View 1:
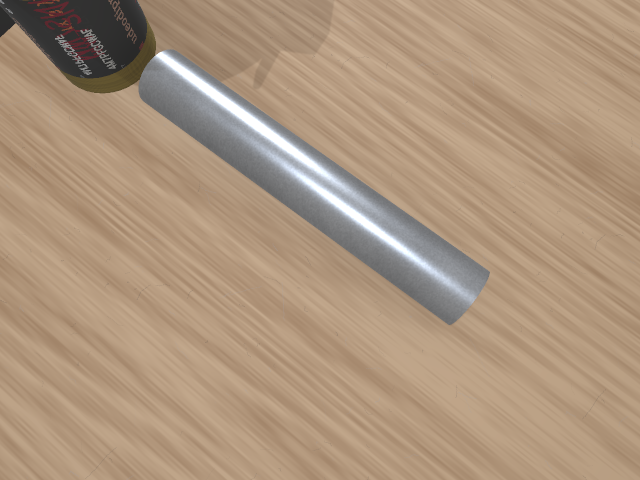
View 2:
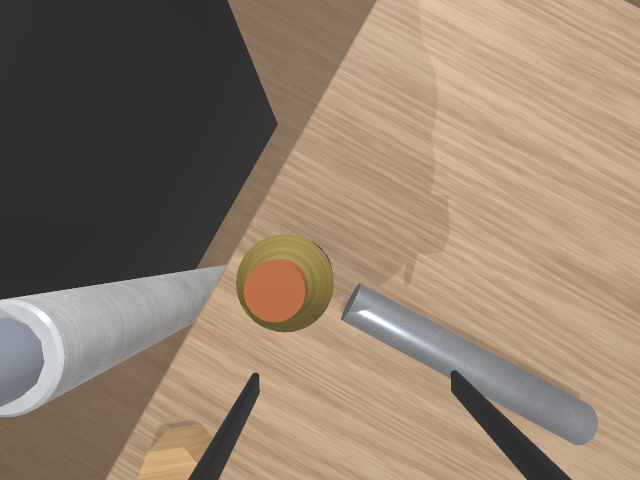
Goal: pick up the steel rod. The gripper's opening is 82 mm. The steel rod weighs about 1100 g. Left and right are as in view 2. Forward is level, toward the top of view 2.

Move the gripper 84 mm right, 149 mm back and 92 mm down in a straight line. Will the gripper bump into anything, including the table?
No.
